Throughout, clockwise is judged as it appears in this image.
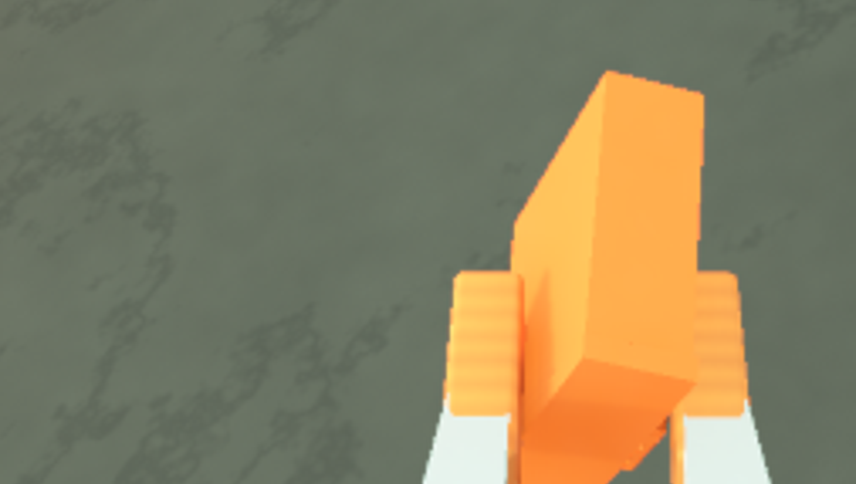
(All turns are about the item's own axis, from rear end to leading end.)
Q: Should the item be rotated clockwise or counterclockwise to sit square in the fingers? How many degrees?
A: 18 deg counterclockwise
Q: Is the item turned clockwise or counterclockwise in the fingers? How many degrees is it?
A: 18 deg clockwise
